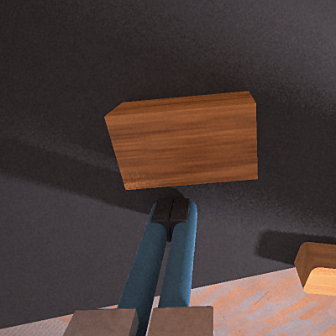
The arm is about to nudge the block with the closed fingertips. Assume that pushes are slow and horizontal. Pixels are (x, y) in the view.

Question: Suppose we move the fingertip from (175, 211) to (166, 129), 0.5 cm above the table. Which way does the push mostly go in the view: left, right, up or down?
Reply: up

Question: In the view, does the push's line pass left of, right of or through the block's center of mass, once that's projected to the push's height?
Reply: Left of it

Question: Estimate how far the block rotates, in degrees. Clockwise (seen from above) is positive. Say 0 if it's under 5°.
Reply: 28
